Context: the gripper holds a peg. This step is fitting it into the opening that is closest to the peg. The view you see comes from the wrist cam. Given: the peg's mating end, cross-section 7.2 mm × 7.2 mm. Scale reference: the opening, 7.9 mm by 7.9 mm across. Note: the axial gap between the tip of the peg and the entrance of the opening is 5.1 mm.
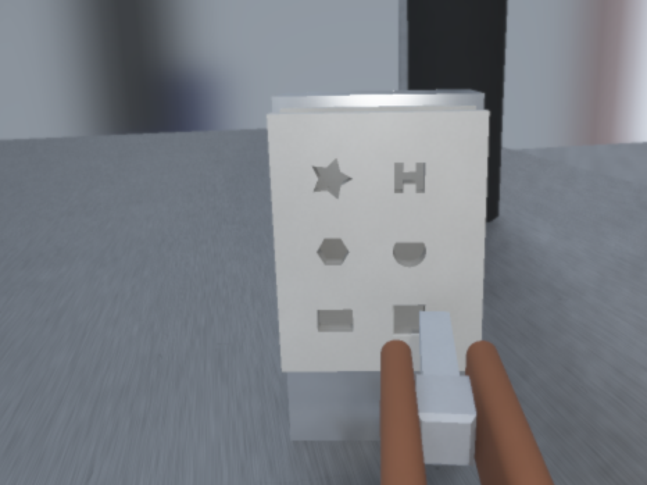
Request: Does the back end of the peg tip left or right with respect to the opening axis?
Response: Left
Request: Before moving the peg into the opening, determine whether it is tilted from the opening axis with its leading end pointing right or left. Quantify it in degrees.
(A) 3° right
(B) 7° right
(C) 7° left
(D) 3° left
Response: A
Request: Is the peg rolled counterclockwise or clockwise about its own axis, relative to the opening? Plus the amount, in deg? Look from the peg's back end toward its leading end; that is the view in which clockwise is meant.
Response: 1° clockwise
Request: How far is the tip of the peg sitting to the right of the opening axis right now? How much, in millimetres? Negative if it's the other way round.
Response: 6
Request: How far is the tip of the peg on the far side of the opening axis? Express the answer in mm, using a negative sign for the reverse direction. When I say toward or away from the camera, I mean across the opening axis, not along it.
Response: 0
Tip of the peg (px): (434, 324)
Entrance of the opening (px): (409, 320)
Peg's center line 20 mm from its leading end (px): (438, 366)
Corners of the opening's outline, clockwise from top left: (393, 306), (424, 305), (424, 334), (394, 334)
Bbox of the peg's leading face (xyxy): [418, 310, 449, 338]
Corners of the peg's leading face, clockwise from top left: (419, 310), (449, 311), (448, 338), (418, 337)
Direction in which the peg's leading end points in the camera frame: [0.07, -0.24, 0.97]
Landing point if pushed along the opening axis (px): (432, 316)
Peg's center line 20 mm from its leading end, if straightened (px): (442, 365)
